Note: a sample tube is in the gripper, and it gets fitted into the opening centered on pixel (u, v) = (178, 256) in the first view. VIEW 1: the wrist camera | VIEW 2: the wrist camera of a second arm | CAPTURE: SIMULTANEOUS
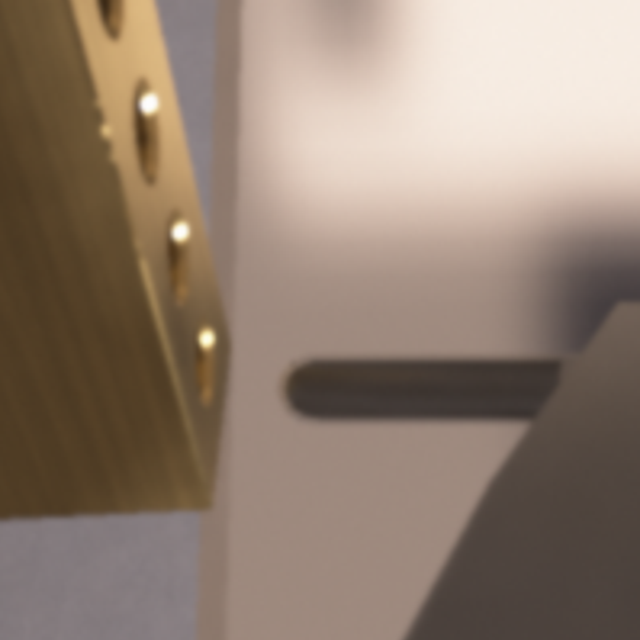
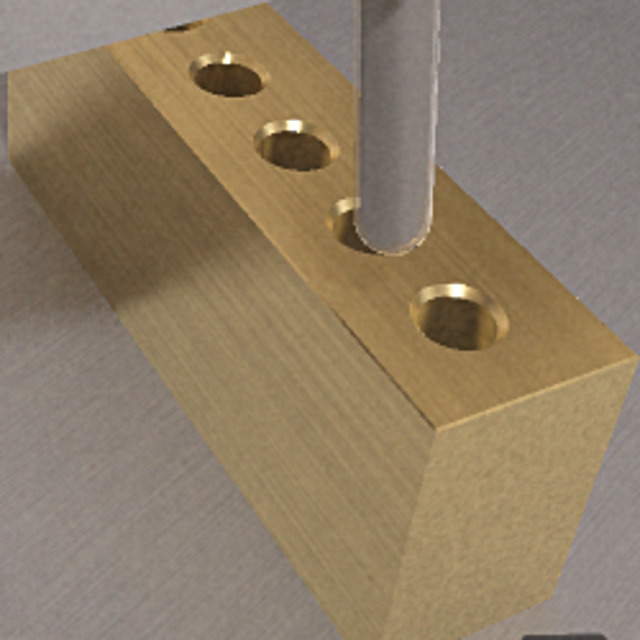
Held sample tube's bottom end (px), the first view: (280, 389)
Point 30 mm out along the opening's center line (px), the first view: (439, 250)
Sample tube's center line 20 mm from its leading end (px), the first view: (444, 389)
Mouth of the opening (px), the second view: (371, 225)
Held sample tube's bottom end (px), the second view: (392, 246)
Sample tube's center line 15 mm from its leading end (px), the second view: (394, 134)
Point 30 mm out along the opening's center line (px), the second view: (413, 16)
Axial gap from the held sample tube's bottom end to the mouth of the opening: 10.3 mm
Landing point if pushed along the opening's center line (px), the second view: (377, 314)
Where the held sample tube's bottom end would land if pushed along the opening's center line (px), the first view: (192, 392)
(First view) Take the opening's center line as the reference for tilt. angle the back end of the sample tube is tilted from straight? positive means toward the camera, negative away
+8°
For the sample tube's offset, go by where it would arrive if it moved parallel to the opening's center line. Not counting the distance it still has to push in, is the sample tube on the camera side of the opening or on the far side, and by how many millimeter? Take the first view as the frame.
On the far side, 4.2 mm.
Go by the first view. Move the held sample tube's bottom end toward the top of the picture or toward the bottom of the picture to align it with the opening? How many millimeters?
Up, 16.2 mm
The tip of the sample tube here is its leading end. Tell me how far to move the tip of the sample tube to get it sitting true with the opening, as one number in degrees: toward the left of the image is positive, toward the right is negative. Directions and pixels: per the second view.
8°
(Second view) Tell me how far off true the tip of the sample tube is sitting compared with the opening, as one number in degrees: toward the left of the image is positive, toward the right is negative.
-8°
